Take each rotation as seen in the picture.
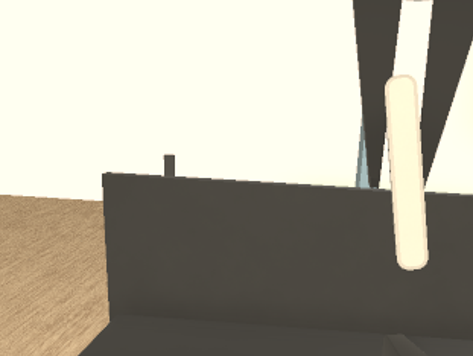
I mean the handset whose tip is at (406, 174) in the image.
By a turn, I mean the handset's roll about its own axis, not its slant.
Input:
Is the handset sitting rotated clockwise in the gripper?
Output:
No
